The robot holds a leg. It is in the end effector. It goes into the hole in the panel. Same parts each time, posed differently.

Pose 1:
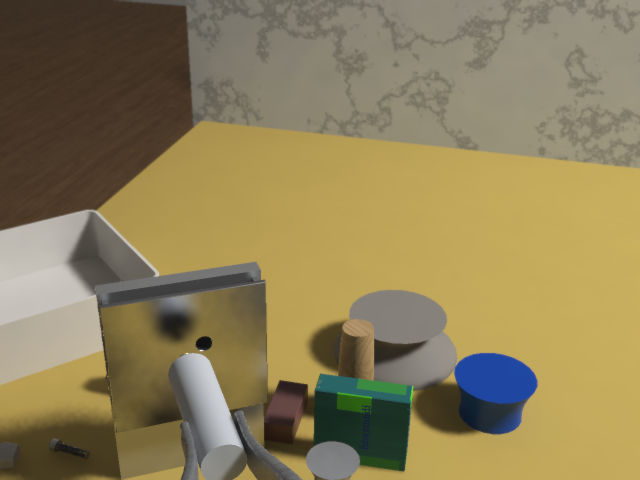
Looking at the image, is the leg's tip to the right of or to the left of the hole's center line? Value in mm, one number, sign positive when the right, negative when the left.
-12.5
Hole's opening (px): [204, 343]
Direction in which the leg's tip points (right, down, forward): [-0.34, -0.42, 0.84]

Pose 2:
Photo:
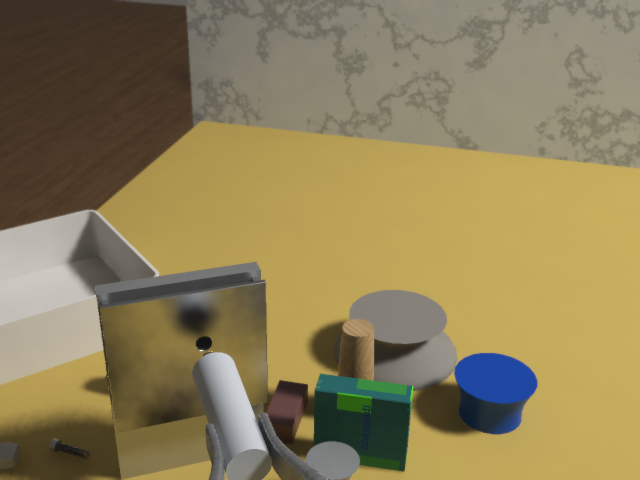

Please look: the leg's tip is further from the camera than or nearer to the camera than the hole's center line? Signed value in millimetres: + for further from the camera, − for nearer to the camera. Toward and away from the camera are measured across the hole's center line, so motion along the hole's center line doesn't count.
0.0

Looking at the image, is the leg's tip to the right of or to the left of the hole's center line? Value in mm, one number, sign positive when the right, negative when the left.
0.0
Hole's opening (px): [204, 343]
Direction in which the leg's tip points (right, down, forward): [-0.32, -0.46, 0.83]

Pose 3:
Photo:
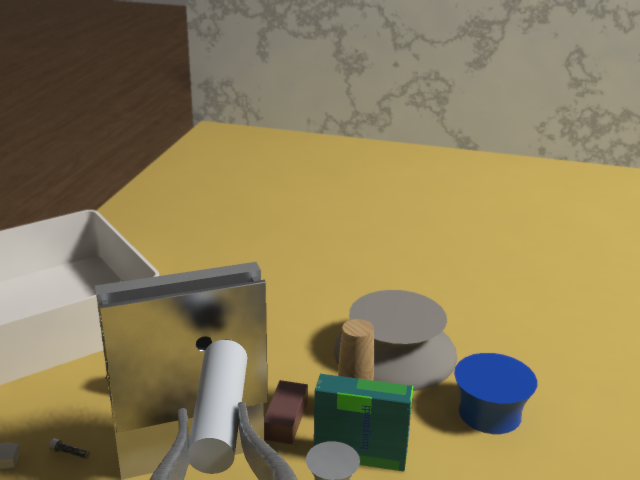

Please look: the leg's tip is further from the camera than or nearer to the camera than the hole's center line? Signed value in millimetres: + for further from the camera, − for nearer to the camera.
-0.4

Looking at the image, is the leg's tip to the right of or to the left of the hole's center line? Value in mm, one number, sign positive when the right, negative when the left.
+12.2
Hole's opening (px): [204, 343]
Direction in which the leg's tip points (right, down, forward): [-0.01, -0.47, 0.88]

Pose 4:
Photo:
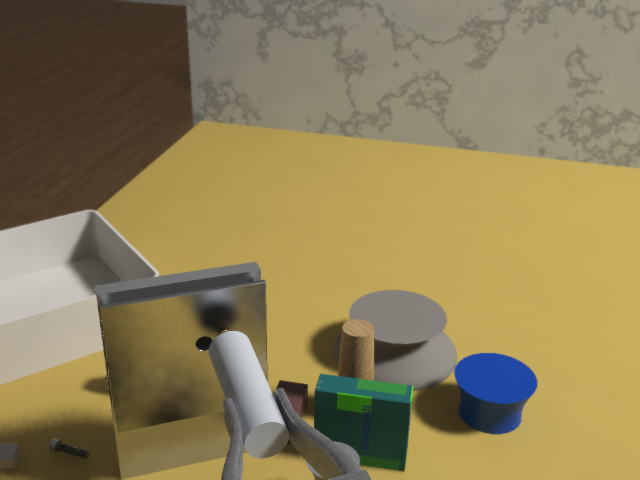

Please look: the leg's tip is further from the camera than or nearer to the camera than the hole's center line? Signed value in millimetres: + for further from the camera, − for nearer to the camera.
-2.3

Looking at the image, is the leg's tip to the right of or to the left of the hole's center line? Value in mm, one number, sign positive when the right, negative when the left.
+12.1
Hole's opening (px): [204, 343]
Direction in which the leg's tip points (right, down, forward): [-0.32, -0.46, 0.83]

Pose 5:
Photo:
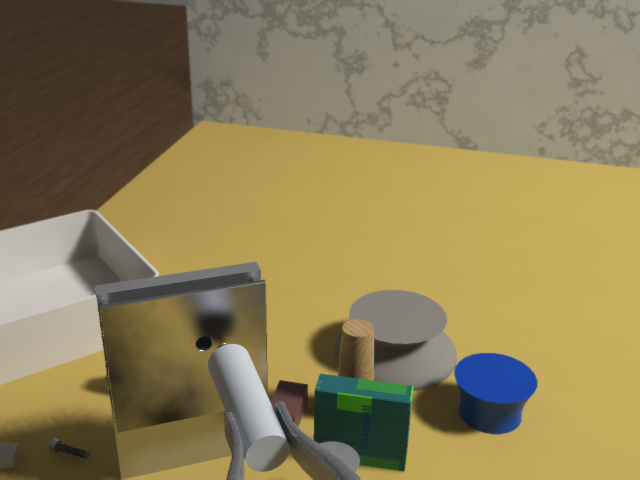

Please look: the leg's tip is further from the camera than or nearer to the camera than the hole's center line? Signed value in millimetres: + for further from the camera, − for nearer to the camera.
+4.3

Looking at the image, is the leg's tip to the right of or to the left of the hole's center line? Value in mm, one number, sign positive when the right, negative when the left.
+9.0
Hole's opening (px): [204, 343]
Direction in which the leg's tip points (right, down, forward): [-0.34, -0.45, 0.83]

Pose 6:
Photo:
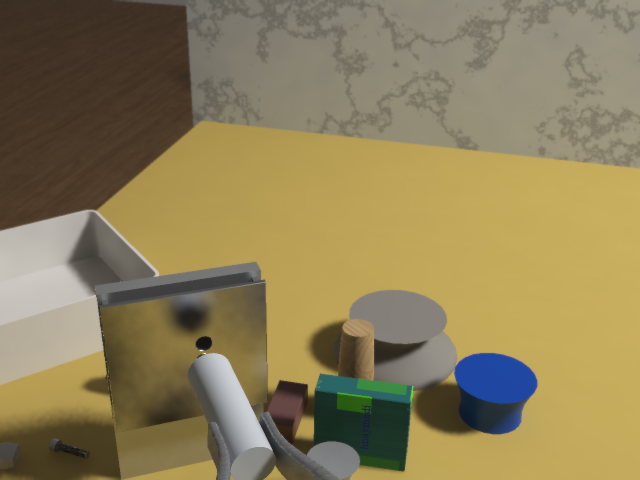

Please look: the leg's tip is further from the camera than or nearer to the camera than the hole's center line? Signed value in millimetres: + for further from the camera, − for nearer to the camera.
-1.5

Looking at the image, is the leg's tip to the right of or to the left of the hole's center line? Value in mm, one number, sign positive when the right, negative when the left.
-3.4
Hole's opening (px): [204, 343]
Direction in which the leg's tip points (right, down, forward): [-0.38, -0.44, 0.82]

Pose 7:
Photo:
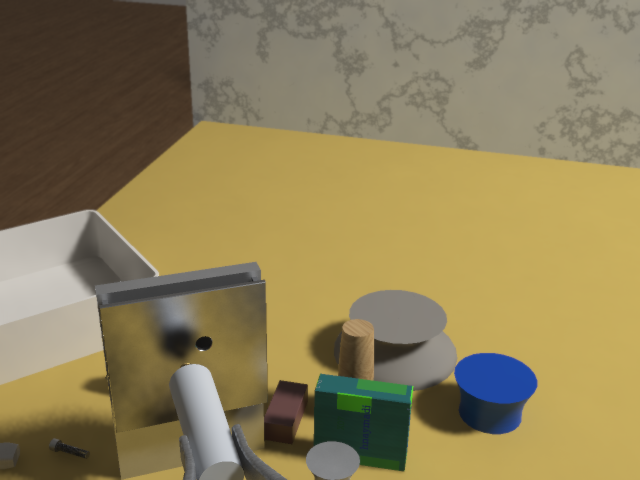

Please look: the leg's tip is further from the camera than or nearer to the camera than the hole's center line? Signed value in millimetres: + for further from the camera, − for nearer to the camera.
+7.1

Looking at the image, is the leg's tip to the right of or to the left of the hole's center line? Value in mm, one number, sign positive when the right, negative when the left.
-13.6
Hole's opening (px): [204, 343]
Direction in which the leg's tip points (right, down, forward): [-0.32, -0.46, 0.83]

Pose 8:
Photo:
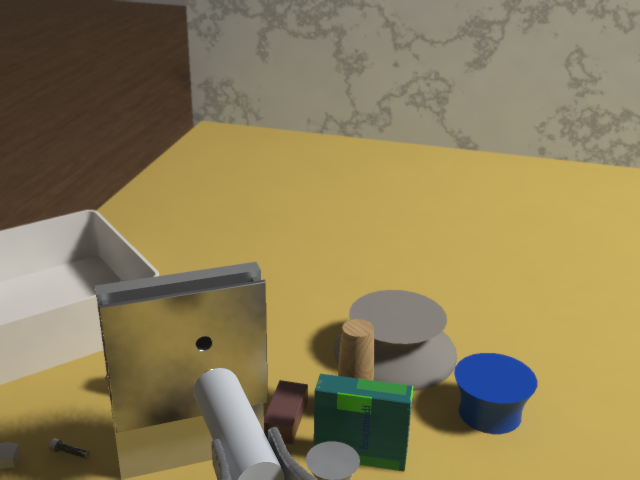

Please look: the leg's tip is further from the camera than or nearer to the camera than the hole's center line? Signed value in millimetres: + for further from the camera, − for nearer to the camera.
-6.3

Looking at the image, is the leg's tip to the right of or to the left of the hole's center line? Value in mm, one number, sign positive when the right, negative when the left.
-2.7
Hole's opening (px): [204, 343]
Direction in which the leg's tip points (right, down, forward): [-0.36, -0.38, 0.85]
